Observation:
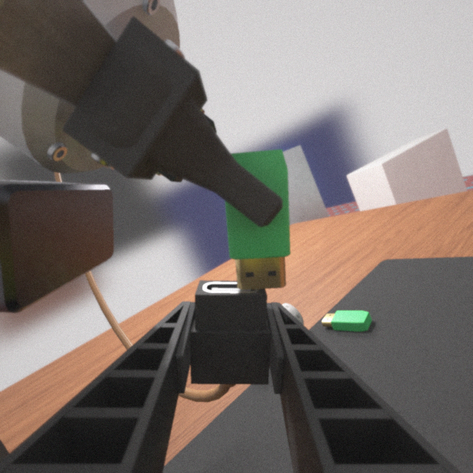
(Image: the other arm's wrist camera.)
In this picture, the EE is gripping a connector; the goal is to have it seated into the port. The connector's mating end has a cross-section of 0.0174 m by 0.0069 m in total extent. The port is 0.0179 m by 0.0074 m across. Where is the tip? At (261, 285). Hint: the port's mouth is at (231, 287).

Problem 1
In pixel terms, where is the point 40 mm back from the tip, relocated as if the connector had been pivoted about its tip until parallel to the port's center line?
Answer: (265, 170)

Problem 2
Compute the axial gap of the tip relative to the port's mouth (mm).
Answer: 1.0 mm

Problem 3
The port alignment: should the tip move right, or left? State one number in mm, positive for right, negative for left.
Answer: -10.8

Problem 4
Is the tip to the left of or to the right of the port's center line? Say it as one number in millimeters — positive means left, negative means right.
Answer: -10.8

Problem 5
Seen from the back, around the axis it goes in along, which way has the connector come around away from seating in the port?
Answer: Clockwise

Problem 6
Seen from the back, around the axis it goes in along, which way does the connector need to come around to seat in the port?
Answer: Counterclockwise

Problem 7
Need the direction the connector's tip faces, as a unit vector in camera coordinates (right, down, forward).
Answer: [0.07, 0.97, 0.21]

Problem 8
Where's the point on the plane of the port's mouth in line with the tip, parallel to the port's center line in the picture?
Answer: (261, 287)

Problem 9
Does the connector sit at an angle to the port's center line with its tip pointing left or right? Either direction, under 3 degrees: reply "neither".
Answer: right

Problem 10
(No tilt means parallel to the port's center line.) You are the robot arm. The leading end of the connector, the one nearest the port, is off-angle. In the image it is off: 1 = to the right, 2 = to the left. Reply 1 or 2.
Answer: 1

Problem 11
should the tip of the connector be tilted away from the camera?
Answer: no

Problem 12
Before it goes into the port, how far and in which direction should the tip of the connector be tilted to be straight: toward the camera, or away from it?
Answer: 2° toward the camera
